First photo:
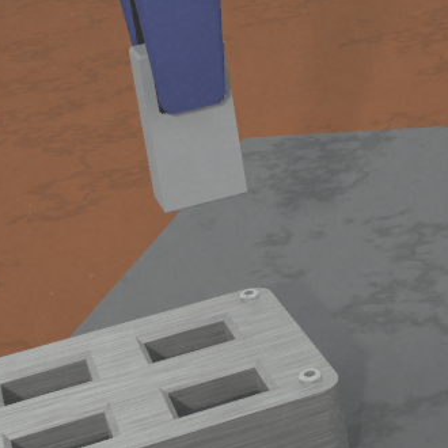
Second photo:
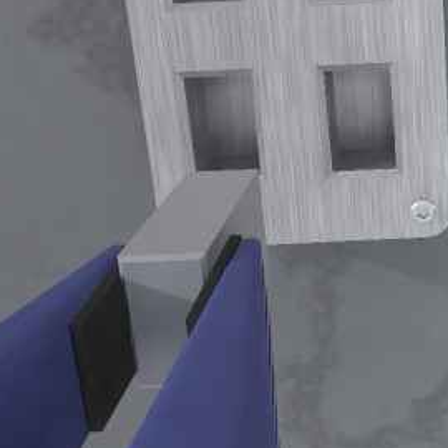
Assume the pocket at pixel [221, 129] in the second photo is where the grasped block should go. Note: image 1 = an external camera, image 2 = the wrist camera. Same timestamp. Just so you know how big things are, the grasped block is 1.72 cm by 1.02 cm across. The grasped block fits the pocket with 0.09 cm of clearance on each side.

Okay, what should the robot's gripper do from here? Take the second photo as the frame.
Shift the grasped block 8.5 mm left and 4.5 mm up in the image. Then guide it straight in.
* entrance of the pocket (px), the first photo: (217, 386)
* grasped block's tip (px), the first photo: (200, 196)
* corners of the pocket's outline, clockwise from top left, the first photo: (166, 387), (253, 361), (270, 386), (179, 414)
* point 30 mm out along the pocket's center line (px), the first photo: (193, 249)
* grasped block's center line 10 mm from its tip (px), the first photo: (193, 150)
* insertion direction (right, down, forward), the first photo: [0.15, 0.97, 0.20]
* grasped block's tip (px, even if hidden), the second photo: (230, 224)
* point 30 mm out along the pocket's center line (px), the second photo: (182, 180)
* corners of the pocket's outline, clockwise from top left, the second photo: (181, 79), (248, 76), (259, 177), (195, 180)
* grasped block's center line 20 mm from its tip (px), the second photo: (197, 279)
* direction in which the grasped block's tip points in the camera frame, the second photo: [0.00, -0.33, 0.94]
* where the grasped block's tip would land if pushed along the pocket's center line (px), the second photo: (269, 152)
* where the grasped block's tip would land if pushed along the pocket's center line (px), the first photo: (229, 362)
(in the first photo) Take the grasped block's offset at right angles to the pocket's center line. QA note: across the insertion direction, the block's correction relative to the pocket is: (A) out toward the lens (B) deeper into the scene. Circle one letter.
A
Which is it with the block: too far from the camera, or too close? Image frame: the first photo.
Too far from the camera, 9.0 mm.
